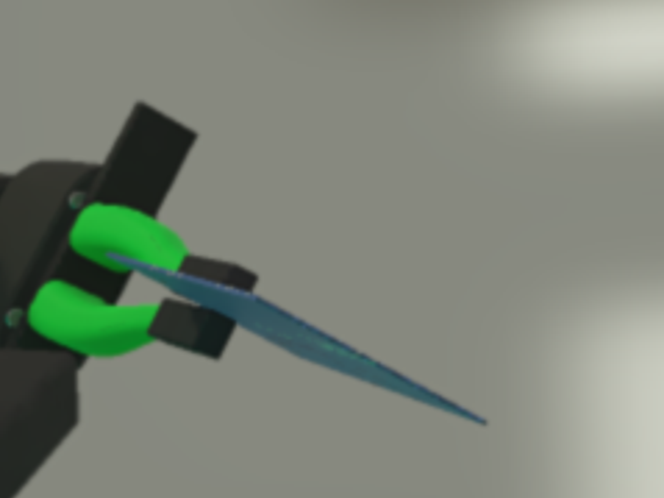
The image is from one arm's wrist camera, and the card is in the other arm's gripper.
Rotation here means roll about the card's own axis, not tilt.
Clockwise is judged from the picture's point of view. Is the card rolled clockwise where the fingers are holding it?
yes
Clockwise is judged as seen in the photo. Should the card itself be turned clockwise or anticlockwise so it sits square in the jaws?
anticlockwise
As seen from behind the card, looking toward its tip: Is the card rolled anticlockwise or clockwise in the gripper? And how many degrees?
anticlockwise, 2 deg
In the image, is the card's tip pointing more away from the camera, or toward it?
toward
